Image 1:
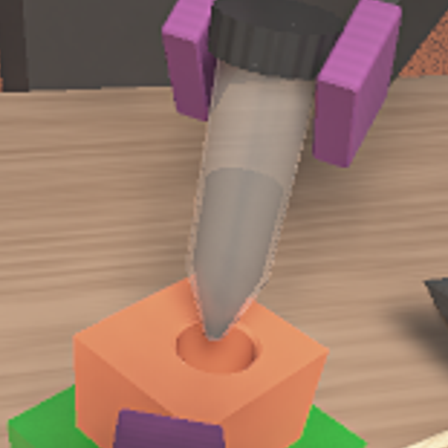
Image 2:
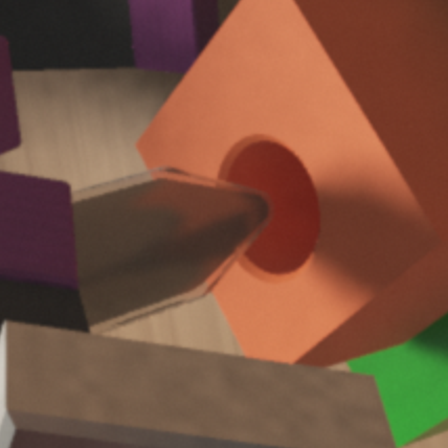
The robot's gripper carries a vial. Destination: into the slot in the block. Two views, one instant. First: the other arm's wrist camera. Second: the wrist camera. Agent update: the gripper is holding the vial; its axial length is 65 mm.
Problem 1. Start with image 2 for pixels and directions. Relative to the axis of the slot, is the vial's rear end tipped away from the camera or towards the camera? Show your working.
Tip at [262, 206]
30 mm back along its center line: [102, 257]
If it were straight, that would be at [91, 243]
The difference has a component of 7.4 px towards the camera
At about 4.17 px/mm, that's 7.4 / 4.17 = 1.8 mm
Its rear end leans asin(1.8 / 30) = 3° that way, so its tip points away from the camera
=> towards

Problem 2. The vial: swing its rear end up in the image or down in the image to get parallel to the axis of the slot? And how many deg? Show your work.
Tip at [262, 206]
30 mm back along its center line: [102, 257]
If it were straight, that would be at [91, 243]
The difference has a component of 16.0 px down in the image
At about 7.58 px/mm, that's 16.0 / 7.58 = 2.1 mm
Its rear end leans asin(2.1 / 30) = 4° that way, so its tip points up in the image
=> 4° up

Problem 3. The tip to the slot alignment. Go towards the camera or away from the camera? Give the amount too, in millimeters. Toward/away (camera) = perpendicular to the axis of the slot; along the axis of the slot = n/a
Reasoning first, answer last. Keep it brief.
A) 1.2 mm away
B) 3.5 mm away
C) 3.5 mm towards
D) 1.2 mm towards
Image 2: tip at [262, 206], slot at [264, 209]
Image 1: tip at [213, 336], slot at [216, 343]
Let g be the gap along the axis, d the offset away from image 2's camera, and s the offset downward in image 2
s ≈ -0.4 mm
In image 2 it looks 0.3 mm out along the axis: 0.75 g + 0.66 d = 0.3
In image 1 it looks 1.7 mm out along the axis: 0.79 g - 0.54 d + 0.28 s = 1.7
Solving: g = 1.5 mm, d = -1.2 mm
=> A

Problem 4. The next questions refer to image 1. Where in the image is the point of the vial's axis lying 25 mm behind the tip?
[234, 235]

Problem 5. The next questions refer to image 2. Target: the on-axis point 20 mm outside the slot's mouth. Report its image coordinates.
[155, 233]

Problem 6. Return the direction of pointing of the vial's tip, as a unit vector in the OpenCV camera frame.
[0.82, -0.26, 0.51]

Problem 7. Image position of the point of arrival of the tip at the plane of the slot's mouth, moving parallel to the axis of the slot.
[269, 205]

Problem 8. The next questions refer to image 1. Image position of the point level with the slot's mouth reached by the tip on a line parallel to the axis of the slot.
[213, 341]

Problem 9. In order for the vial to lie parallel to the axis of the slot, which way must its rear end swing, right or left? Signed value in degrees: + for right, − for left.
-2
